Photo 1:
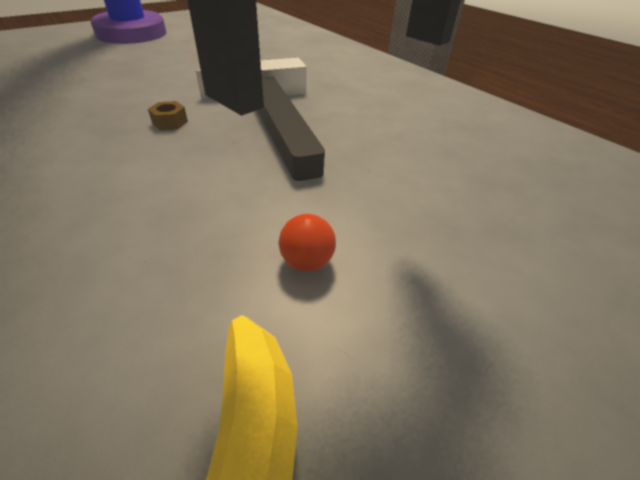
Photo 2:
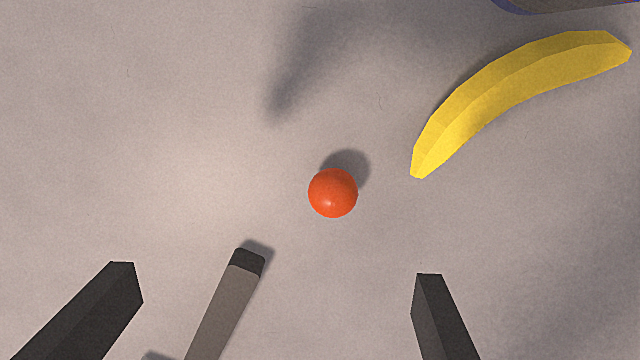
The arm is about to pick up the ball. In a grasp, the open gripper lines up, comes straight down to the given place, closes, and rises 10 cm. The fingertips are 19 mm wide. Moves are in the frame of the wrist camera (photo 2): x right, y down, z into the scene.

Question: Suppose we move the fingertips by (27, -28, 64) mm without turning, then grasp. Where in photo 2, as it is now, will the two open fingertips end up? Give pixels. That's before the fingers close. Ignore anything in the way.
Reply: (249, 197) and (429, 203)

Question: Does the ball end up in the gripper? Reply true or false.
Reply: false

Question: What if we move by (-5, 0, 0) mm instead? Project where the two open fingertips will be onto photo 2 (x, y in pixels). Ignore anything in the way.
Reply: (126, 282) and (399, 293)

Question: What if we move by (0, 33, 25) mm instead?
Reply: (170, 338) and (396, 348)

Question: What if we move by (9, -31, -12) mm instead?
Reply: (146, 201) and (450, 211)

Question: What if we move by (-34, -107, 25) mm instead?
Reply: (93, 25) and (318, 29)

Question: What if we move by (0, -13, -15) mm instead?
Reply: (113, 258) and (426, 270)

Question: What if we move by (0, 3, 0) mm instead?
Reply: (139, 289) and (413, 300)

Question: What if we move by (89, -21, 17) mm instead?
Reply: (370, 221) and (616, 229)
